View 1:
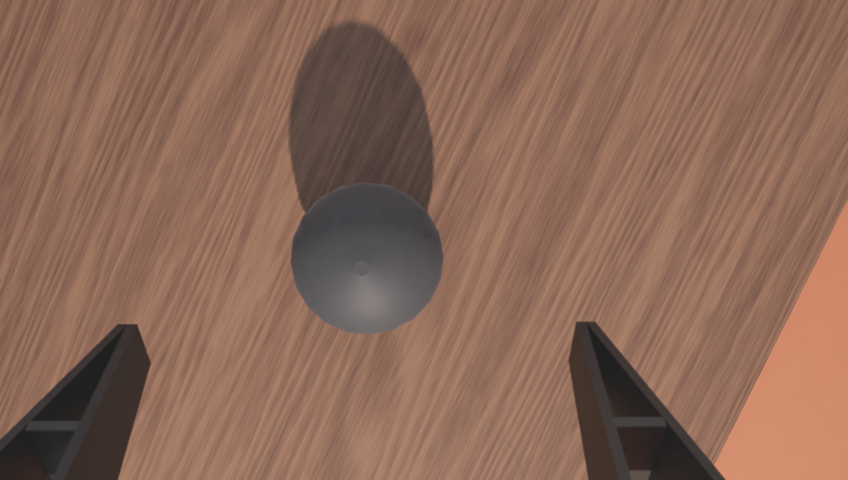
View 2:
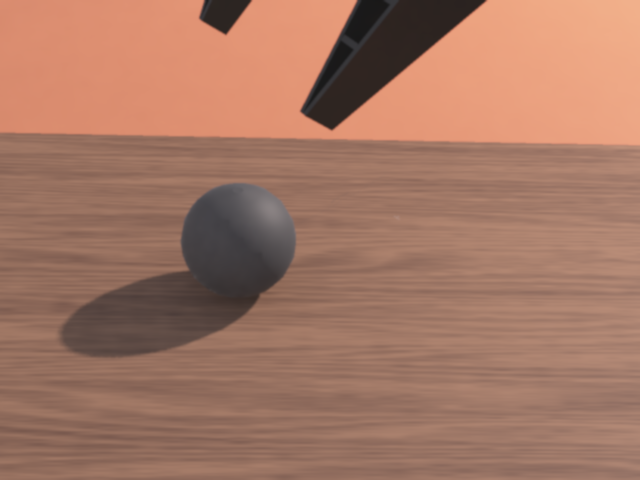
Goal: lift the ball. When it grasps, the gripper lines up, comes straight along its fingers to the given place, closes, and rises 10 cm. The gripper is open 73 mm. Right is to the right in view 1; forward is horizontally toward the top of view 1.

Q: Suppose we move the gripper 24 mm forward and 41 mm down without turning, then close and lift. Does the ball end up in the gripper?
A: No.

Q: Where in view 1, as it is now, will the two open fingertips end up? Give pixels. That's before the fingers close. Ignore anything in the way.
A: [207, 195] and [536, 194]

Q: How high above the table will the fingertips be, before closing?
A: 34 mm

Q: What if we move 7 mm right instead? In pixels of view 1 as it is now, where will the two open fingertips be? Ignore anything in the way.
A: [187, 343] and [614, 341]
